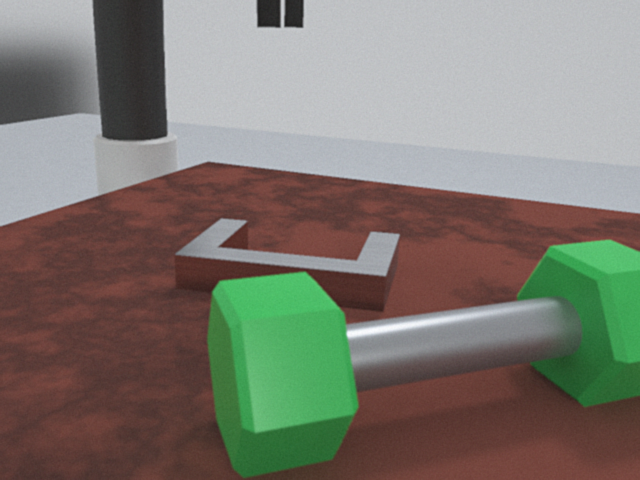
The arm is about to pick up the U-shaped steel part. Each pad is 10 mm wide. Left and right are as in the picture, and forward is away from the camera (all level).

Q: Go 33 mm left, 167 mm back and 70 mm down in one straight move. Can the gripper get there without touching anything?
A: Yes
